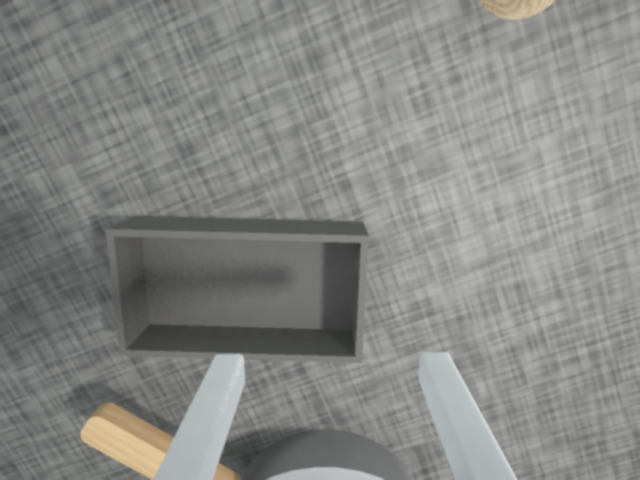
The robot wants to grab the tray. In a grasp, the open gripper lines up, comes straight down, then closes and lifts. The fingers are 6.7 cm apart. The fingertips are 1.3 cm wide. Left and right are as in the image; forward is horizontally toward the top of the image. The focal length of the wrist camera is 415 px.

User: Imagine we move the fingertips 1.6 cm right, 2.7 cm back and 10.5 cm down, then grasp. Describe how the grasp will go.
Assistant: It's held firmly, and lifts cleanly.

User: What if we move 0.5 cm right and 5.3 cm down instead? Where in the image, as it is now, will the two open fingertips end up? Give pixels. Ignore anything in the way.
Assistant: [274, 310] and [406, 309]

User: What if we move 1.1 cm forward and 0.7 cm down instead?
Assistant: [247, 334] and [416, 332]

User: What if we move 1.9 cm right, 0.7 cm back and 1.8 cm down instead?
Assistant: [297, 358] and [453, 357]

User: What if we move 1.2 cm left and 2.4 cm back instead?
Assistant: [218, 420] and [385, 419]
